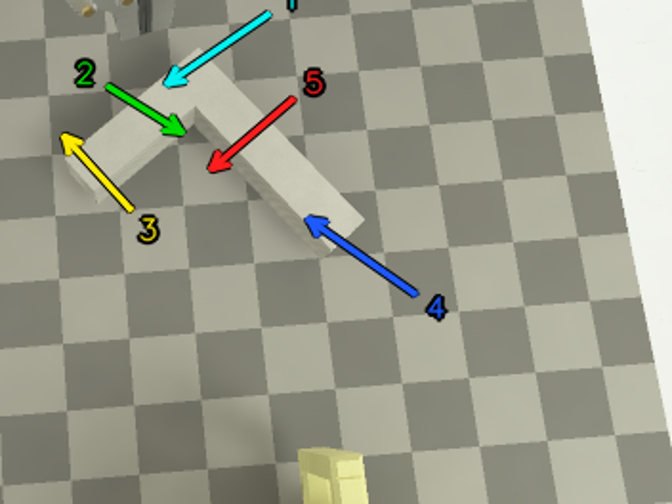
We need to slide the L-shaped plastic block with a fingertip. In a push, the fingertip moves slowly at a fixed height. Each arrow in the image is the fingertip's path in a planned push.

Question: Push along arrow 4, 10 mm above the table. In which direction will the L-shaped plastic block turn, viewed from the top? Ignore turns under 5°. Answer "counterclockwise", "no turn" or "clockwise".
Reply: no turn
